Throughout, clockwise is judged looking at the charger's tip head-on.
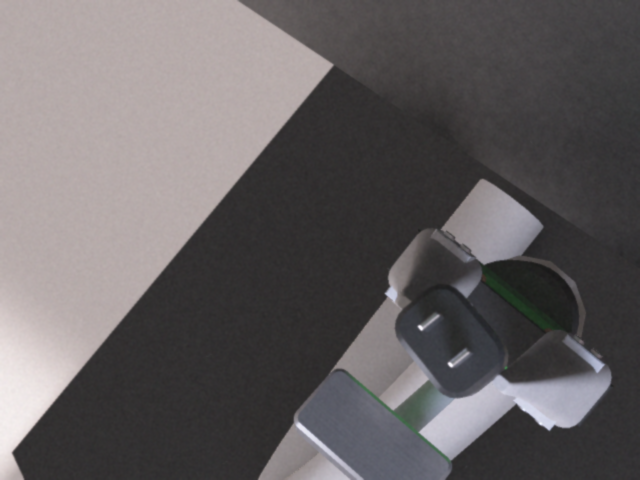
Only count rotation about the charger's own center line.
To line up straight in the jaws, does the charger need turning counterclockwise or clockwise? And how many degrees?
counterclockwise, 11°
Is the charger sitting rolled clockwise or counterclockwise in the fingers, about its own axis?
clockwise
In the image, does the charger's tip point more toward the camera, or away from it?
toward
